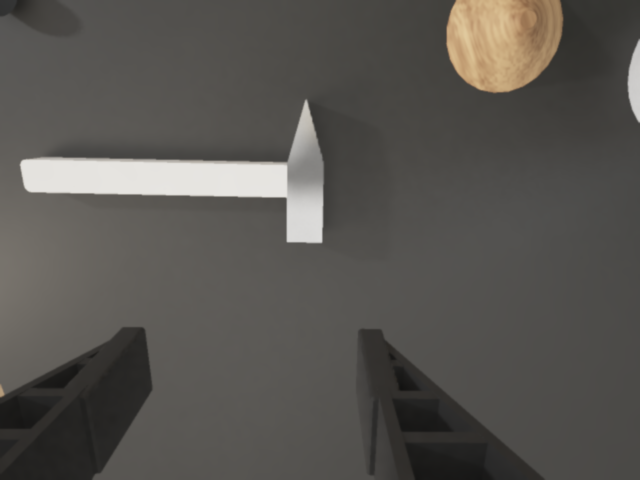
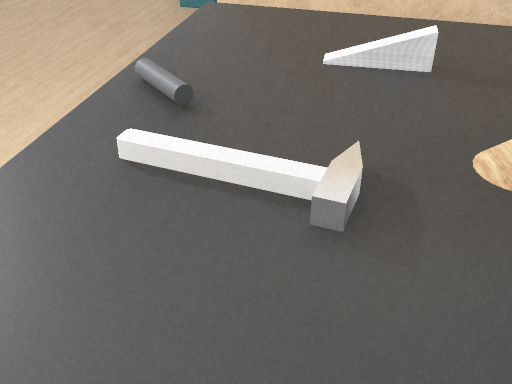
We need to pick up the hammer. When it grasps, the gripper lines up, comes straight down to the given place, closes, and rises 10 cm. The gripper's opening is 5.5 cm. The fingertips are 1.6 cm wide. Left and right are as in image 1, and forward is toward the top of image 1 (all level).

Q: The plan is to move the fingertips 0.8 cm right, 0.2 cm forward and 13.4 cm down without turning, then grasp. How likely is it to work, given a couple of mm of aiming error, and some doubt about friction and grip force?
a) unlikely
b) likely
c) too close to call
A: a

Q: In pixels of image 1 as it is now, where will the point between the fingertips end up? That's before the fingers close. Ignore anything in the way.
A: (303, 225)

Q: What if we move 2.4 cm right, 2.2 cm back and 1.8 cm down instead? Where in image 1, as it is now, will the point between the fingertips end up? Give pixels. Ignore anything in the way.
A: (337, 388)

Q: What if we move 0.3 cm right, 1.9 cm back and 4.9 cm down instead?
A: (282, 332)
